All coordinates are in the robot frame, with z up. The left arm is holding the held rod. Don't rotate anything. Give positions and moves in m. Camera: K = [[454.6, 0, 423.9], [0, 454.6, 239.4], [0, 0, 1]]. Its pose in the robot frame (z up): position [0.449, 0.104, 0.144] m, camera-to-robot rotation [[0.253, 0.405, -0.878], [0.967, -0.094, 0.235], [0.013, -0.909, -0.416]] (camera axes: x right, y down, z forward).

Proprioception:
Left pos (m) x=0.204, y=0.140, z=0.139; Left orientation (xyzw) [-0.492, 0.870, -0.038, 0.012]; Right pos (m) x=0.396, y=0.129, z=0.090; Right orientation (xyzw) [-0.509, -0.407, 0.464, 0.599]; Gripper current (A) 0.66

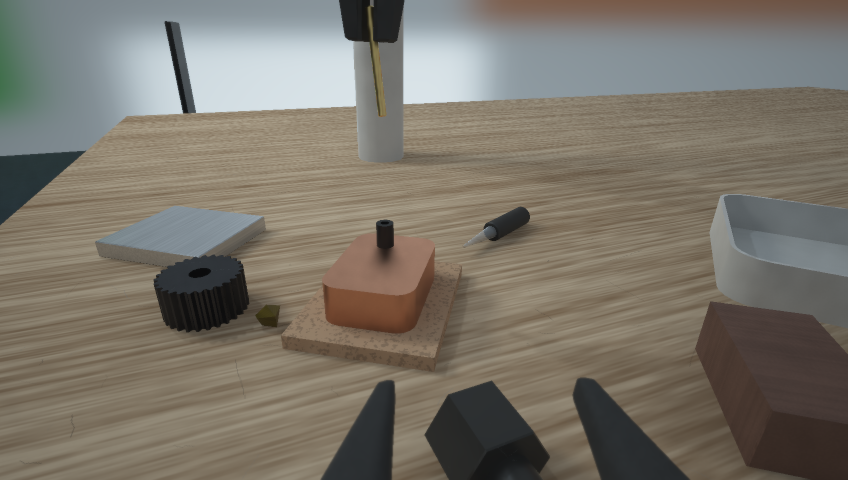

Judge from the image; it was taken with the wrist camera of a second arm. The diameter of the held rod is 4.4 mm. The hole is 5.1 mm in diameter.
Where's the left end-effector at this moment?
x=0.204, y=0.140, z=0.139
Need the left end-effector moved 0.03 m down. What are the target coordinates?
x=0.204, y=0.140, z=0.109
